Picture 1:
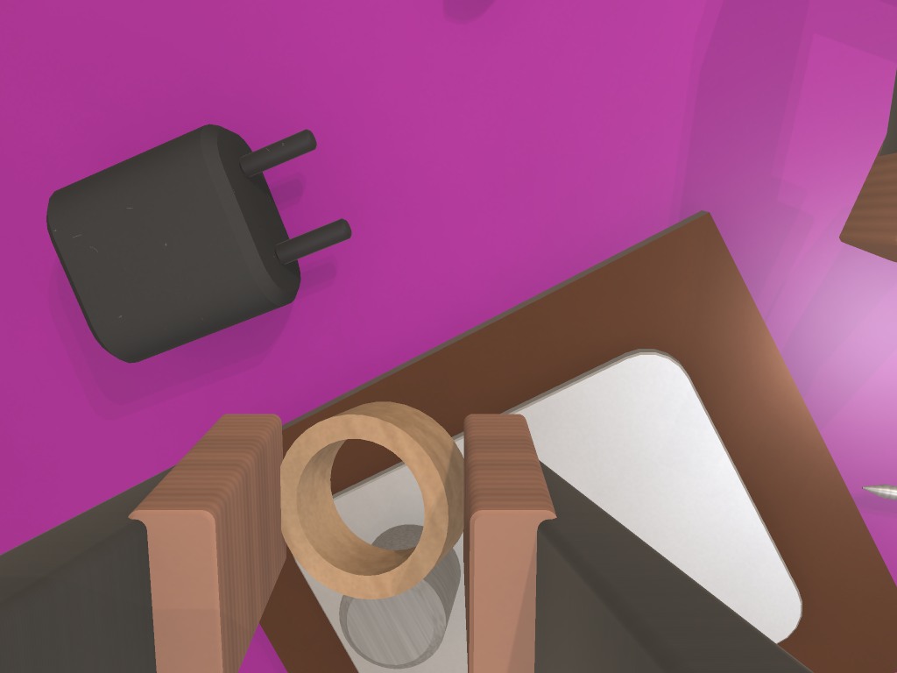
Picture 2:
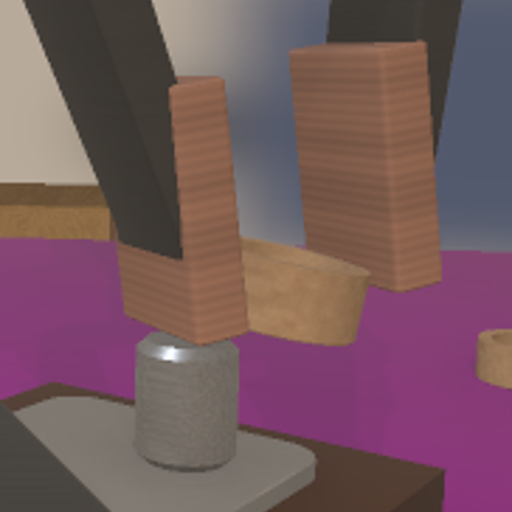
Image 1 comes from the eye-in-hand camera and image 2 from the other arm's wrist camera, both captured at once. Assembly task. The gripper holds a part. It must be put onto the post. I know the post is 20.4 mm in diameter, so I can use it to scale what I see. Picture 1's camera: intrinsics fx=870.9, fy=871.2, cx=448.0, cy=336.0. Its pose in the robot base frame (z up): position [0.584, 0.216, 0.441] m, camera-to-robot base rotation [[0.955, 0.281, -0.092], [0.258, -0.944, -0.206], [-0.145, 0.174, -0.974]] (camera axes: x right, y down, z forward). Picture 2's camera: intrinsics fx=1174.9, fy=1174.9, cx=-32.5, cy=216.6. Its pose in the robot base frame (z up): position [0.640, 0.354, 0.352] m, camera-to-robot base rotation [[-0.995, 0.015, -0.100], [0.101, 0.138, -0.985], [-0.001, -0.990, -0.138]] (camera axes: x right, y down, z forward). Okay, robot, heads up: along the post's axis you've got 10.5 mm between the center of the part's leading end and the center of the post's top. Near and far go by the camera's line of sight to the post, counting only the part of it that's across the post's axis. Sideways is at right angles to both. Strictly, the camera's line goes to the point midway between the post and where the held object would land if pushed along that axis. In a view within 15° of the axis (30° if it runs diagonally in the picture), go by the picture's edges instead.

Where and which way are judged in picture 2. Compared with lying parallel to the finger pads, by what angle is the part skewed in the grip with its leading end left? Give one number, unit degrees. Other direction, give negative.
18
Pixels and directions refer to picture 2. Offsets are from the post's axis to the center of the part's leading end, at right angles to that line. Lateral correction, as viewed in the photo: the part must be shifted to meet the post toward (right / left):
Left
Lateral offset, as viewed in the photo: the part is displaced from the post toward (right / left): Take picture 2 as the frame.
Right
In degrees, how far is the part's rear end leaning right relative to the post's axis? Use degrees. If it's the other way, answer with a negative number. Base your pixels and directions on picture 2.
11
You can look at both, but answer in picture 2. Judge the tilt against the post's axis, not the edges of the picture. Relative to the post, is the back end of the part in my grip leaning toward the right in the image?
Yes
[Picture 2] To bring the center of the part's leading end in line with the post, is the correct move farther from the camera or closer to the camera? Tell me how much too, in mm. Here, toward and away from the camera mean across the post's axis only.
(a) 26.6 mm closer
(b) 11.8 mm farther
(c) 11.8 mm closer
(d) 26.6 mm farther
d
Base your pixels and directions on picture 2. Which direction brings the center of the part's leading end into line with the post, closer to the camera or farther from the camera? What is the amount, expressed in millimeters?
Farther, 26.6 mm
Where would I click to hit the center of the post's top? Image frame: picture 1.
(389, 624)
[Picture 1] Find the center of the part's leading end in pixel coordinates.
(388, 487)
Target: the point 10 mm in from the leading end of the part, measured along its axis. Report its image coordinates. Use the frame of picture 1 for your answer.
(364, 504)
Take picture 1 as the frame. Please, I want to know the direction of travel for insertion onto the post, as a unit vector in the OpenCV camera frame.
[0.14, -0.17, 0.97]
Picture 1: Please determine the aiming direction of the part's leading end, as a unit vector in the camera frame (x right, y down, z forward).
[0.32, -0.10, 0.94]
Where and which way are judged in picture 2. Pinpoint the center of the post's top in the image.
(187, 339)
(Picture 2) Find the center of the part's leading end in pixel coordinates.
(269, 320)
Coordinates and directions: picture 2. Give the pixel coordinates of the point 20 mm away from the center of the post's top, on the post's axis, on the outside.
(190, 240)
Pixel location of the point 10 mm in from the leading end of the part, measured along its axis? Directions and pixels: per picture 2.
(282, 265)
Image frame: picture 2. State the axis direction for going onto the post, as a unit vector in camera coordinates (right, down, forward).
[0.00, 0.99, 0.14]
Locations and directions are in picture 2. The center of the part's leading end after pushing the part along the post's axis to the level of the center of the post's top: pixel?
(267, 379)
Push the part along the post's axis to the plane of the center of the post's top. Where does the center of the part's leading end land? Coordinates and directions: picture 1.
(401, 467)
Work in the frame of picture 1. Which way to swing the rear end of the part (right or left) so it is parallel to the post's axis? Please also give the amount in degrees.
Right, 11°
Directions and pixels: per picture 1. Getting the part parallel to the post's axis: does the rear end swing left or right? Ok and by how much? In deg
Right, 11°
